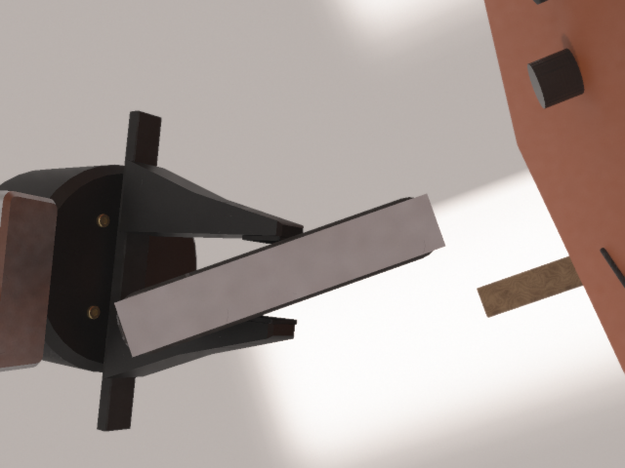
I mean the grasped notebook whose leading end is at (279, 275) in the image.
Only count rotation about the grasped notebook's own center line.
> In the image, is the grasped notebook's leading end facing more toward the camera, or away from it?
Toward

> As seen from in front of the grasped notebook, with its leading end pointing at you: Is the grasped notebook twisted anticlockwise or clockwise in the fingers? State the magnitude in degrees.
24.2° anticlockwise
